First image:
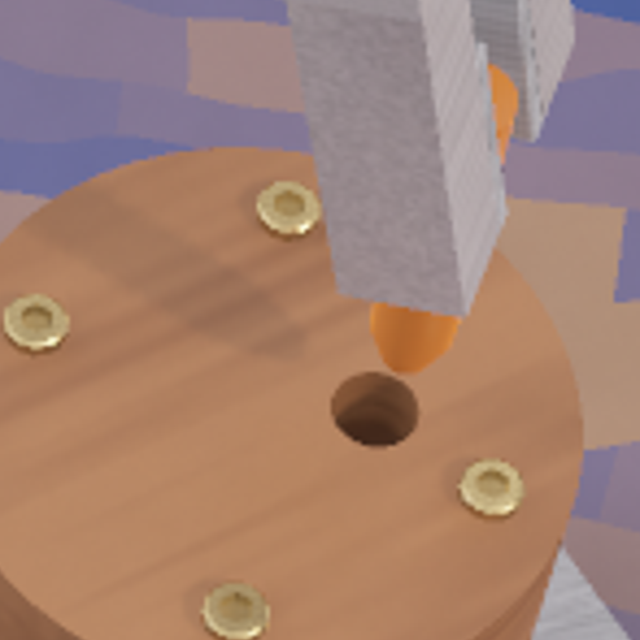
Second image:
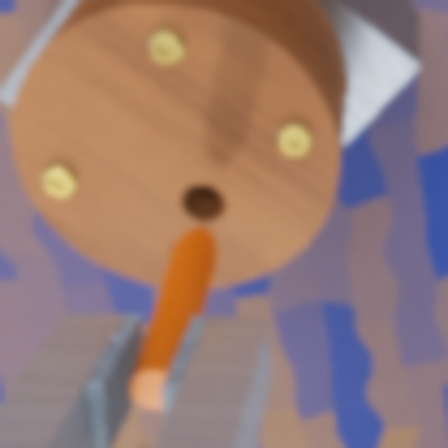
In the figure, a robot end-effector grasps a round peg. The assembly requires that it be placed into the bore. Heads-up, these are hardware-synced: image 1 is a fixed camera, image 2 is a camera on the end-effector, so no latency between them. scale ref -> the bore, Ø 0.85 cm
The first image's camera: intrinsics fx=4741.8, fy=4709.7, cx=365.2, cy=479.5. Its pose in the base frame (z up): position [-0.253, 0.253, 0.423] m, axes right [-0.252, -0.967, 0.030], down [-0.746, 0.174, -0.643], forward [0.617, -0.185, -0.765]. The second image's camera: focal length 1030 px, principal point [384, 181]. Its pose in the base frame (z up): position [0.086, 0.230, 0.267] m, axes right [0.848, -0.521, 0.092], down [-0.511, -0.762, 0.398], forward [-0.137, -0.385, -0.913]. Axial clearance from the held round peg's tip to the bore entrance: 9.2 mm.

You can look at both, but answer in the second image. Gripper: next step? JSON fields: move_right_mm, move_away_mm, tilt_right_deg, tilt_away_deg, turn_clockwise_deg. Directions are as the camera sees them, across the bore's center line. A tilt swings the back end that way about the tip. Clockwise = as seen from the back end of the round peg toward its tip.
{"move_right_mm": -1.3, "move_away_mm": -1.1, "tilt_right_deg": 0, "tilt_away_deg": 0, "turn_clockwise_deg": 0}
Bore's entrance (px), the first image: [375, 409]
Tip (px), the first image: [405, 354]
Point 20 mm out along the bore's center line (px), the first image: [402, 292]
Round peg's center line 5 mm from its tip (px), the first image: [413, 324]
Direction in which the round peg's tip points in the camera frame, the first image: [-0.13, 0.52, 0.84]
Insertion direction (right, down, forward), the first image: [-0.12, 0.52, 0.84]
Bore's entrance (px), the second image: [203, 203]
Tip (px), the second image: [200, 236]
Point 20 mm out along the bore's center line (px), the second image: [184, 264]
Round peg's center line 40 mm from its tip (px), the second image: [156, 387]
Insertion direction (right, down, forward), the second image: [0.02, -0.52, 0.86]
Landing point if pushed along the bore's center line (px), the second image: [208, 209]
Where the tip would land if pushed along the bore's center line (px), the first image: [392, 407]
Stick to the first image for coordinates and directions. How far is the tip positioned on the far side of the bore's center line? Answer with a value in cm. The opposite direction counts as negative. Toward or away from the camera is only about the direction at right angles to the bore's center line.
+0.07
